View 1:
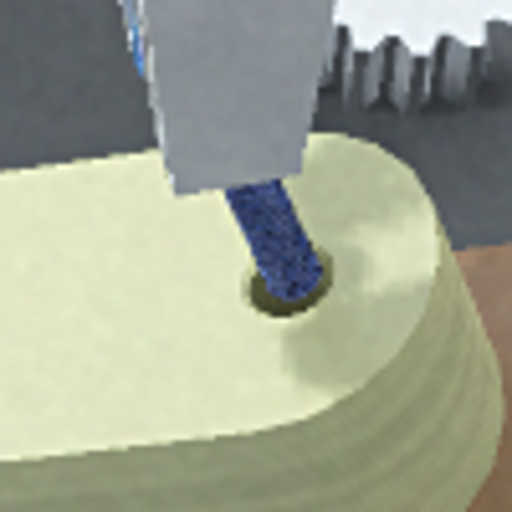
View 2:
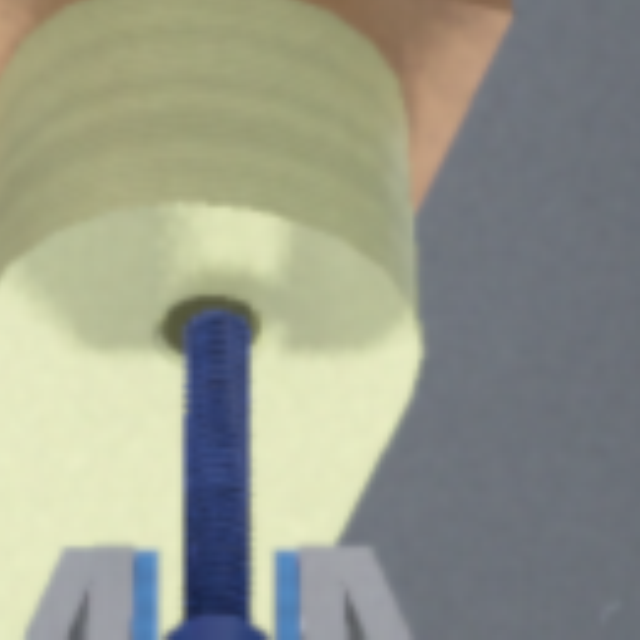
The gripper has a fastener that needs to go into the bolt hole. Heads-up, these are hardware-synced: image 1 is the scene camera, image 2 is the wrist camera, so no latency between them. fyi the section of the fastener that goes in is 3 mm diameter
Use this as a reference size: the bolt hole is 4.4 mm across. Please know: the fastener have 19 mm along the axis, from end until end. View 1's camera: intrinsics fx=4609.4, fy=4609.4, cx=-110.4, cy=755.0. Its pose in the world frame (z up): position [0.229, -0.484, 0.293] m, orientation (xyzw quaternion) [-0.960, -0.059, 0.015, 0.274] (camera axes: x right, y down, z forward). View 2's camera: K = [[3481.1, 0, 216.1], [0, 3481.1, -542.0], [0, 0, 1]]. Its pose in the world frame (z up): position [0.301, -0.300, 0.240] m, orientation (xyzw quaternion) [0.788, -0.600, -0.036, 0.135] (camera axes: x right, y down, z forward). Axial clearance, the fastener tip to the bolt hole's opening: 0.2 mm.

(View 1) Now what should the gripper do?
It's lined up and straight, so guide it straight in.

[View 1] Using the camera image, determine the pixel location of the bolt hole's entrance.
[287, 279]

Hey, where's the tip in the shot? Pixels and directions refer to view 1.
[295, 278]

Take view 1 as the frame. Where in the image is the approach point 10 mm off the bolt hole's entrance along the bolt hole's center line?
[231, 157]

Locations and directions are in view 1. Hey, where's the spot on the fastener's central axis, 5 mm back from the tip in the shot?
[267, 218]

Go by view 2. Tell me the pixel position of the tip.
[217, 331]

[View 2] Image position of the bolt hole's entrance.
[210, 334]

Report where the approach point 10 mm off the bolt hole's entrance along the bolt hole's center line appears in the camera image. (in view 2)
[210, 522]

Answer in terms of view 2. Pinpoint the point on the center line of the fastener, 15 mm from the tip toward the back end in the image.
[216, 622]

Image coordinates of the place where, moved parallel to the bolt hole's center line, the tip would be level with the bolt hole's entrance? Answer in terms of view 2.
[217, 328]

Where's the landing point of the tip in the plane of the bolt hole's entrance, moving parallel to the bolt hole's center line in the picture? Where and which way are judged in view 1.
[296, 280]
